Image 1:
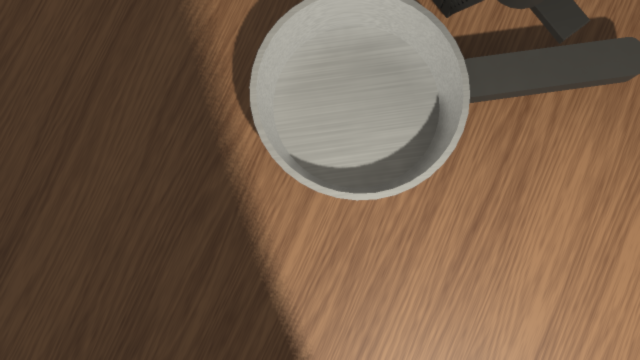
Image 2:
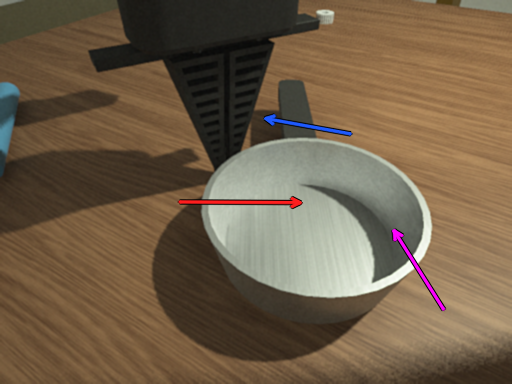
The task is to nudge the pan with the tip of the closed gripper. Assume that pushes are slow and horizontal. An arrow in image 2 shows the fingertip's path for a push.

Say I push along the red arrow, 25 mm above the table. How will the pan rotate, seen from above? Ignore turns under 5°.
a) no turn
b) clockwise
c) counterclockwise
a
